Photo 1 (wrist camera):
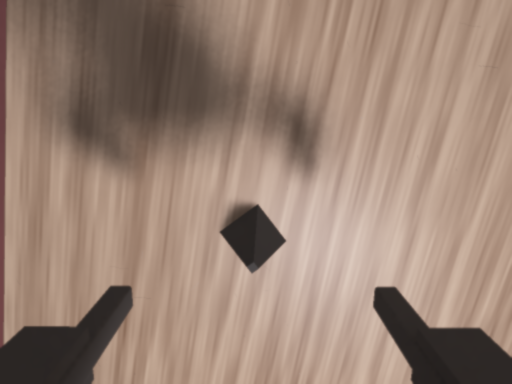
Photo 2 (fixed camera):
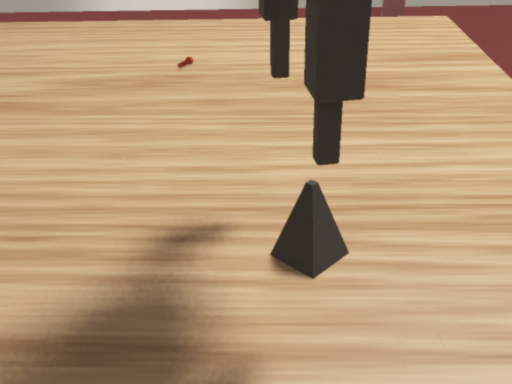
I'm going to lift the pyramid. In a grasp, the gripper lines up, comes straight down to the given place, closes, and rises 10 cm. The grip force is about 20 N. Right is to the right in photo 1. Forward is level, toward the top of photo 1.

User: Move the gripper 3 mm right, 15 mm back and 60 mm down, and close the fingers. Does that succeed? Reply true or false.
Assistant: false

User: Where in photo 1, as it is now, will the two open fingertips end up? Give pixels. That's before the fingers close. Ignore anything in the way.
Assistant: (176, 265) and (341, 266)
